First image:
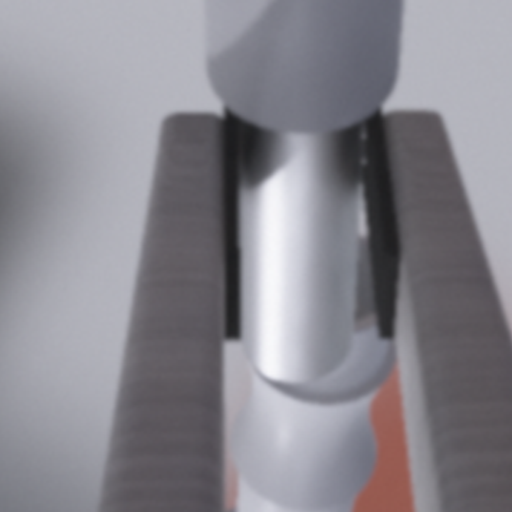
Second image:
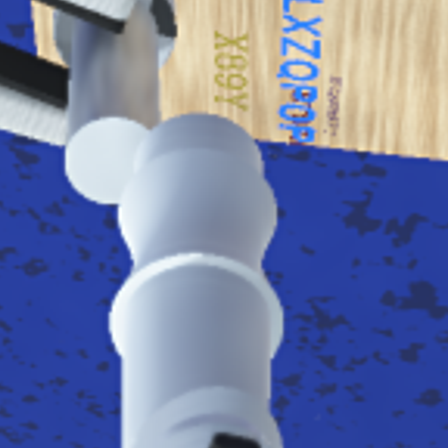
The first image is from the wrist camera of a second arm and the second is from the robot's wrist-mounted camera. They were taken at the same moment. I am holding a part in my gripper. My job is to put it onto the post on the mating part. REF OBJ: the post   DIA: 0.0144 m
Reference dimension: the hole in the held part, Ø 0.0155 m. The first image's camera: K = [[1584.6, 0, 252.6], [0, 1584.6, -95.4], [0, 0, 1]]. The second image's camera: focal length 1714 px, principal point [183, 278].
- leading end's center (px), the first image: [329, 277]
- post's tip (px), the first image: [296, 334]
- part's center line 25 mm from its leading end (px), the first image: [312, 391]
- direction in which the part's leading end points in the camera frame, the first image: [0.07, -0.79, -0.60]
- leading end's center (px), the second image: [198, 167]
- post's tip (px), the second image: [113, 161]
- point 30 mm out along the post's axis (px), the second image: [113, 268]
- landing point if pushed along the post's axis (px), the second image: [197, 158]
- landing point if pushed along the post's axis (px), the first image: [330, 264]
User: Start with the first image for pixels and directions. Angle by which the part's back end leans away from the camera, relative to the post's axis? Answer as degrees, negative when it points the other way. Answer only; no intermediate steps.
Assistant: -1
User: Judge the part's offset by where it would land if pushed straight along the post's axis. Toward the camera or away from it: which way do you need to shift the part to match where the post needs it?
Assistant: Toward
